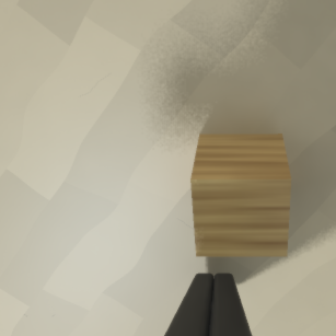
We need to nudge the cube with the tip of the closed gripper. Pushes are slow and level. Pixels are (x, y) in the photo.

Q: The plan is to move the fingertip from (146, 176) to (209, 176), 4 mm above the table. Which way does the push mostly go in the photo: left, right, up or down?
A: right

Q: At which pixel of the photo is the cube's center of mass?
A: (241, 192)

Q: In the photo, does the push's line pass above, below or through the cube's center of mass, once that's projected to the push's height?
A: Through it

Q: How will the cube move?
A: It slides along with almost no turn.
